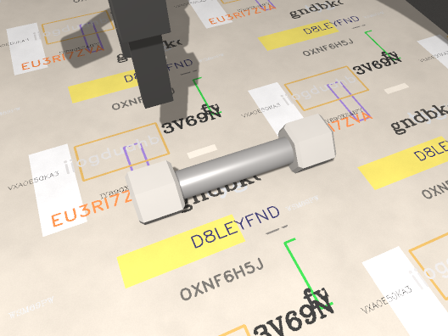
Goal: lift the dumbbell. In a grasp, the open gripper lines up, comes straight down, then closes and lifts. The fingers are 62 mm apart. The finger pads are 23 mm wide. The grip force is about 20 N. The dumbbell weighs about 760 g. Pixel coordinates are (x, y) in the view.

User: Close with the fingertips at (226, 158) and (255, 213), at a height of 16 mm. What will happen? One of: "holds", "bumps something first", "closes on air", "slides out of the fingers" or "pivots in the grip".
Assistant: holds
